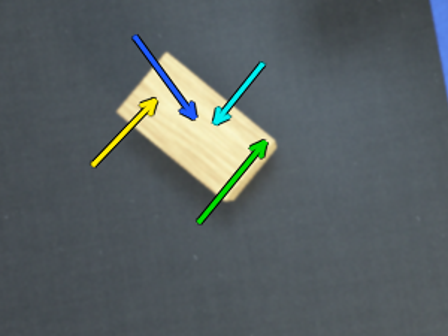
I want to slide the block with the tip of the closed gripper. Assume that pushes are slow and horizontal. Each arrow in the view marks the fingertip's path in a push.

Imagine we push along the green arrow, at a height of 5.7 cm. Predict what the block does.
It slides, and turns counterclockwise by about 50° (seen from above).

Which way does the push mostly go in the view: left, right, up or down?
up
